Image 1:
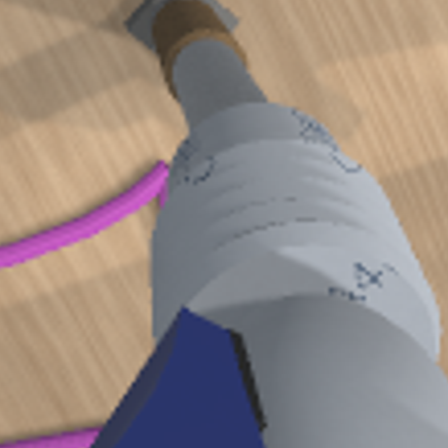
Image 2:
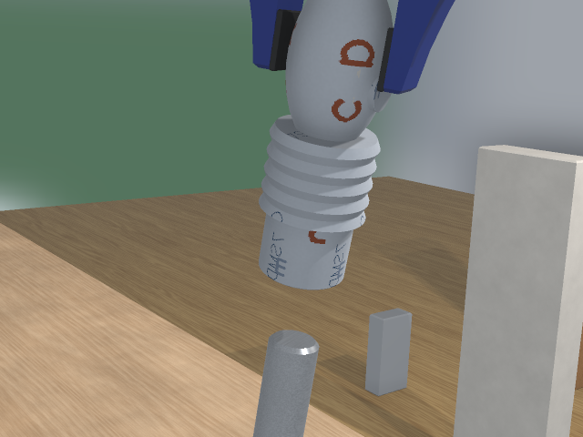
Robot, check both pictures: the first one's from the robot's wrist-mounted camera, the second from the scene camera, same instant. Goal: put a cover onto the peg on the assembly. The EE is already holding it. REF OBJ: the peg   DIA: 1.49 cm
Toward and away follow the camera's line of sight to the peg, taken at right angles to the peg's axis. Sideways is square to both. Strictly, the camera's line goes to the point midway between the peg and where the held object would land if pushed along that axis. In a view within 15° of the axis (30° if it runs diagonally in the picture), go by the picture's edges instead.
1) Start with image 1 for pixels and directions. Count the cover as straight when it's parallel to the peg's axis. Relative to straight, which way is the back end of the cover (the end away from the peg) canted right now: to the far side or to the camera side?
Far side
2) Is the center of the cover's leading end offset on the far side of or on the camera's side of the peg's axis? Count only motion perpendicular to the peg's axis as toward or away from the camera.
camera's side
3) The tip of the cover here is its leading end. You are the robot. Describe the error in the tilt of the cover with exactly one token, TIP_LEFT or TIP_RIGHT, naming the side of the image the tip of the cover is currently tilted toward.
TIP_RIGHT
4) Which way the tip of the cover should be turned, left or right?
It should be turned to the left.
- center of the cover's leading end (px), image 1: (257, 187)
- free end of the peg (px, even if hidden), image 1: (246, 154)
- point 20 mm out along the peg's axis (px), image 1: (264, 193)
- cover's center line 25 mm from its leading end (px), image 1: (282, 281)
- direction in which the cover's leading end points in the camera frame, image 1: [0.02, -0.59, 0.81]
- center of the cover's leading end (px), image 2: (301, 268)
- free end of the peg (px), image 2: (294, 338)
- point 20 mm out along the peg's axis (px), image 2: (305, 274)
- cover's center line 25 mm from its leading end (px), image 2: (316, 187)
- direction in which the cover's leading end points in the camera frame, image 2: [-0.15, 0.91, 0.39]
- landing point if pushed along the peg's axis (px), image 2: (289, 336)
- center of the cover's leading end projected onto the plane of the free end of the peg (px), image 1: (238, 145)
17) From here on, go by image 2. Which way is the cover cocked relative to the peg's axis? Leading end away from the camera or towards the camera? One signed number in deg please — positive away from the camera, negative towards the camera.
8
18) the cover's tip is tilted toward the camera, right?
no
